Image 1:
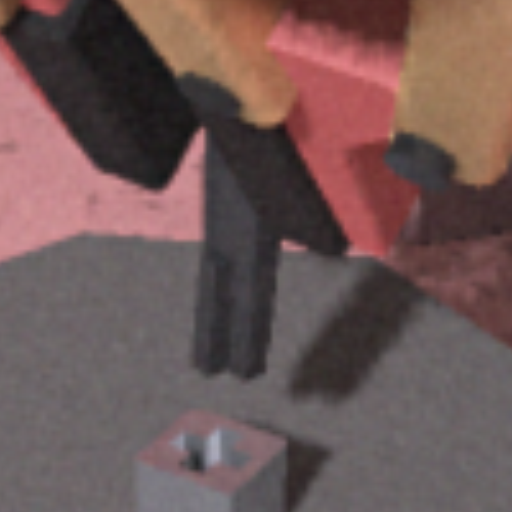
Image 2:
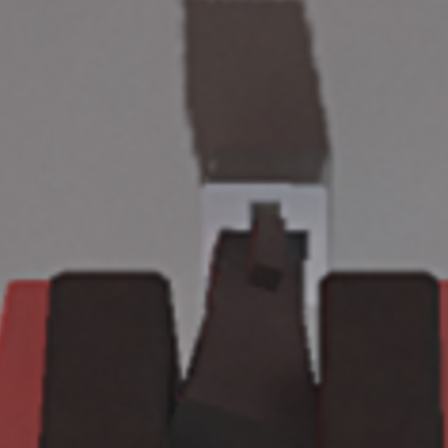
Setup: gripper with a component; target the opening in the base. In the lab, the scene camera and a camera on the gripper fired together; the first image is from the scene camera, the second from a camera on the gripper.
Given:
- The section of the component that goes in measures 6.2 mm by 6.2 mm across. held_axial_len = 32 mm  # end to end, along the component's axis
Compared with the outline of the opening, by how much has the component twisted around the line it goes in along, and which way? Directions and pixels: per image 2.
Clockwise, 20°.

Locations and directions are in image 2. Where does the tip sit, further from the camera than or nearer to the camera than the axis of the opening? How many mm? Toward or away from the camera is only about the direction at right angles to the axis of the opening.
Nearer, 2.0 mm

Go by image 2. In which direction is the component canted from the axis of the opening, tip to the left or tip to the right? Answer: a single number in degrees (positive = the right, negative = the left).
-3

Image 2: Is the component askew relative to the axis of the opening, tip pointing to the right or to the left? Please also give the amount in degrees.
Left, 3°

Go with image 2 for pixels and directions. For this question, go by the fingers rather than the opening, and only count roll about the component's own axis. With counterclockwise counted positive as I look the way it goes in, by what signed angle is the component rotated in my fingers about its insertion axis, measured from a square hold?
-20°

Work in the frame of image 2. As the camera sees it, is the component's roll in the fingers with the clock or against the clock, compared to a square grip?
with the clock
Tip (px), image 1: [229, 360]
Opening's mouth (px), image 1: [211, 450]
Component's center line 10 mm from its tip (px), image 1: [240, 250]
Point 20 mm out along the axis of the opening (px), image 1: [218, 227]
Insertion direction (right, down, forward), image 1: [0.04, 0.77, 0.64]
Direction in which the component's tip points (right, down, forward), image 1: [-0.01, 0.75, 0.67]
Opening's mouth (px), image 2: [265, 244]
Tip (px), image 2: [258, 253]
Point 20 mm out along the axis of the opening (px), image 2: [239, 353]
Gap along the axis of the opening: 7.3 mm
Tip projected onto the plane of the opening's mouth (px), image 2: [267, 217]
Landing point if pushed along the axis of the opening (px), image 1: [227, 438]

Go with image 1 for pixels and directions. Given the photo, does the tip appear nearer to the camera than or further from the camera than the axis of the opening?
Further

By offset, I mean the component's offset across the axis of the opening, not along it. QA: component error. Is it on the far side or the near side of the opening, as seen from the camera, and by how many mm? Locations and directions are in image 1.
Far side, 1.6 mm
